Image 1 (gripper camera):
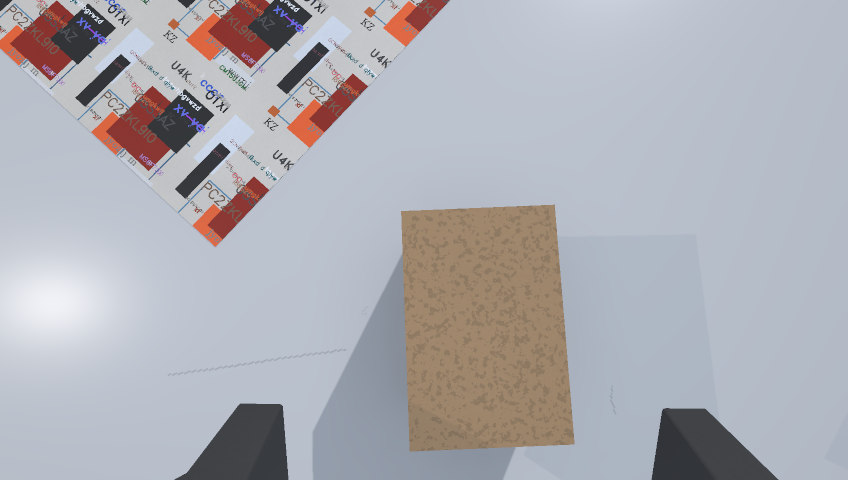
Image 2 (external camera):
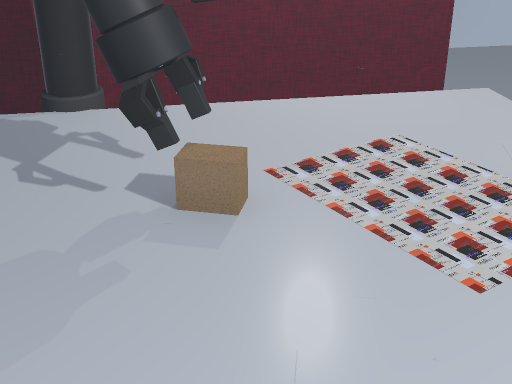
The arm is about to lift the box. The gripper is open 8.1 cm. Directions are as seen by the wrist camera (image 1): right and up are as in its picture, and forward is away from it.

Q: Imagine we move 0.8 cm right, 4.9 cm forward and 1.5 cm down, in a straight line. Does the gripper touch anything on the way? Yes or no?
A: No

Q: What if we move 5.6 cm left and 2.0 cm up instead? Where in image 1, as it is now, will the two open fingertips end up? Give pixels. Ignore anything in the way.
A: (30, 353) and (399, 356)

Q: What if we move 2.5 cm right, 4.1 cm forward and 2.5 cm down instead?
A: (406, 475) and (678, 478)

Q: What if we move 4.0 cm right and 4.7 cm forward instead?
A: (454, 385) and (716, 388)

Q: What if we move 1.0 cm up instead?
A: (285, 400) and (655, 404)
